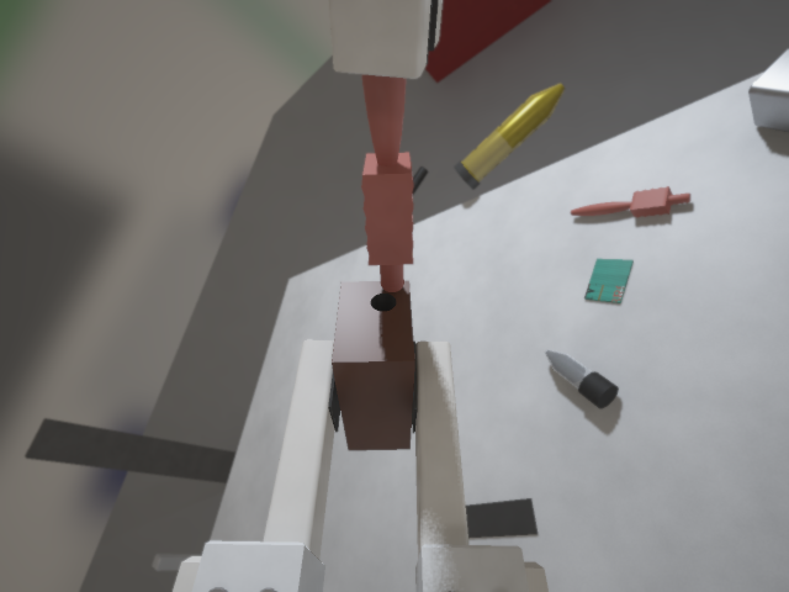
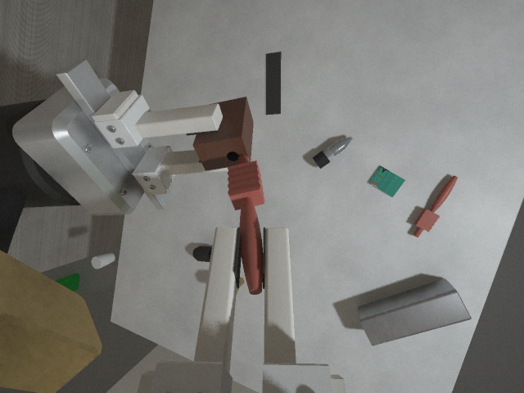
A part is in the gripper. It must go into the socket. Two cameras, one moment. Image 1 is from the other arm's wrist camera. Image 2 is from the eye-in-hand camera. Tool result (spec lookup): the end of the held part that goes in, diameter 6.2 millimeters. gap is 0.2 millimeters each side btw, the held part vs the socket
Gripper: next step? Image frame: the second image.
Swing the part's tail end 6.5° left and 4.2° to the far side, pivoting on its tip. Move the part 5.9 mm left. Then guide it straight in.

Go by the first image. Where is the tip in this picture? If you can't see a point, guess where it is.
[392, 286]

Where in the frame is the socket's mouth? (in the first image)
[383, 302]

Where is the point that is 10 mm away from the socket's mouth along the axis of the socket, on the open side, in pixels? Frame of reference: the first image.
[382, 272]

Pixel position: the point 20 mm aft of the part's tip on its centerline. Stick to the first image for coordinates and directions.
[389, 217]

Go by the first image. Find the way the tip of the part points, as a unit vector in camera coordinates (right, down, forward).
[0.03, 0.81, 0.59]

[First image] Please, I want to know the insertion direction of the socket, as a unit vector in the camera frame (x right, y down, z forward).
[0.00, 0.72, 0.69]

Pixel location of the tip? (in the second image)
[243, 158]

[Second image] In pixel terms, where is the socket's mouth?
[232, 156]

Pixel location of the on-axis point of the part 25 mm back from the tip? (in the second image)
[246, 189]

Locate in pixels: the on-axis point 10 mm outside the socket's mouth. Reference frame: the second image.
[231, 168]

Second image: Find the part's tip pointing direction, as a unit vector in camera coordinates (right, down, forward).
[-0.11, -0.69, 0.72]

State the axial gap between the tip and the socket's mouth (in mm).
0.5

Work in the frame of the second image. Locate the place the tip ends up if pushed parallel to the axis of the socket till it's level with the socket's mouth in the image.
[243, 158]

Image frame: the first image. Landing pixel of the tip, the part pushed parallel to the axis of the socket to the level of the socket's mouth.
[392, 287]
